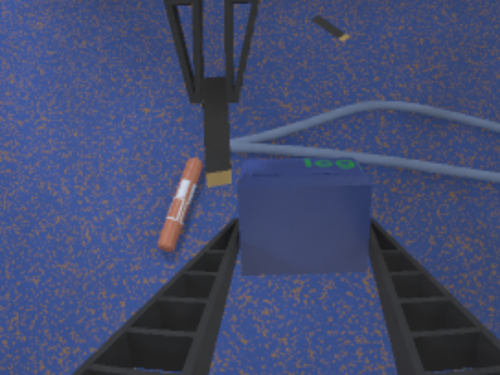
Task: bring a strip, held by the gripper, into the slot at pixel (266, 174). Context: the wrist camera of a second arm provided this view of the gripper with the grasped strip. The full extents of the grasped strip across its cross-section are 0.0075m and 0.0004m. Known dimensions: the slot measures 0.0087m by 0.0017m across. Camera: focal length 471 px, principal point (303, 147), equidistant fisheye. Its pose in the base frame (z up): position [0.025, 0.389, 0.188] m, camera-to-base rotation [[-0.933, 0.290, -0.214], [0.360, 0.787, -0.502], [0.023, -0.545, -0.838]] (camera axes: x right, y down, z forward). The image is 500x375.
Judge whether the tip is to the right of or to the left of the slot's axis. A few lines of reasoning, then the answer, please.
Tip at (219, 185), slot at (266, 174)
Gap along the axis ≈ 0.2 mm
Pushed straight in, it lands at (219, 185)
Its miss has a component of 46.9 px left
Scale that way ≈ 3.44 px/mm
Offset = 46.9 / 3.44 = 13.6 mm
Final answer: left

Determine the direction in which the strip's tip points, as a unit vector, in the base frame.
[0.23, 0.64, -0.74]

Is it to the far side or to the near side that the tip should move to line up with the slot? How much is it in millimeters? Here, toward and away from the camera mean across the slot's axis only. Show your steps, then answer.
Tip at (219, 185), slot at (266, 174)
Gap along the axis ≈ 0.2 mm
Pushed straight in, it lands at (219, 185)
Its miss has a component of 10.0 px to the near side
Scale that way ≈ 1.08 px/mm
Offset = 10.0 / 1.08 = 9.3 mm
Final answer: far side, 9.3 mm

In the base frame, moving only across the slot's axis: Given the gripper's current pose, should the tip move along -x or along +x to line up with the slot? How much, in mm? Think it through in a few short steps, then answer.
Move right ≈ 13.7 mm, along [-0.96, 0.27, -0.07]
Move to the far side ≈ 9.3 mm, along [-0.15, -0.72, -0.67]
x: 13.7 × -0.96 + 9.3 × -0.15 = -14.5 mm
Final answer: -x, 14.5 mm

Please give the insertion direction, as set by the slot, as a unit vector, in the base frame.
[0.23, 0.64, -0.74]

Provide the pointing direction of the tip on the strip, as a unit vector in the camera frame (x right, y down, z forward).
[0.00, 0.97, 0.25]

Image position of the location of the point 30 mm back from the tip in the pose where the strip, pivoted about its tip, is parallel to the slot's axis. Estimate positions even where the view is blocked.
(215, 78)
